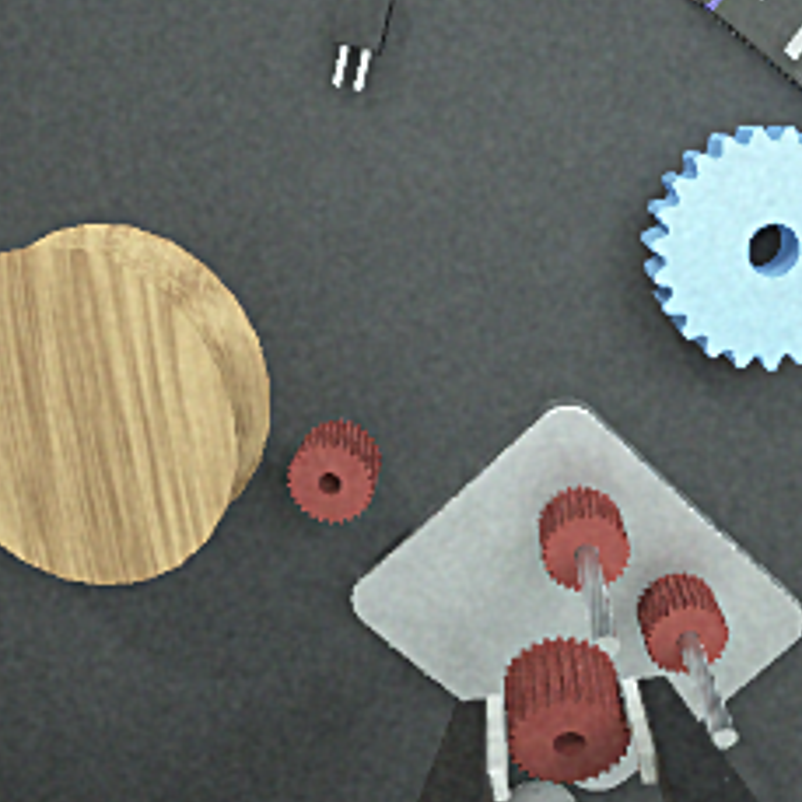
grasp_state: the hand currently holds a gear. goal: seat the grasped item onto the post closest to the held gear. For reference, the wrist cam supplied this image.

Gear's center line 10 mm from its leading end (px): [565, 715]
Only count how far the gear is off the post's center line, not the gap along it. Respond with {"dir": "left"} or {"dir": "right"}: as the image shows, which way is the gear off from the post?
{"dir": "left"}
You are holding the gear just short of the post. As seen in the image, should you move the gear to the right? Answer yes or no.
Yes
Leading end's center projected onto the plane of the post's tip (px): [556, 647]
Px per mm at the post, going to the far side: 4.4
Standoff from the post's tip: 11.0 mm
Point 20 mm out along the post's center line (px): [619, 706]
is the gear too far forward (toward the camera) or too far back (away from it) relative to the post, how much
too far forward, 1.6 mm
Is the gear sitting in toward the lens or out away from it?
in
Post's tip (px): [606, 647]
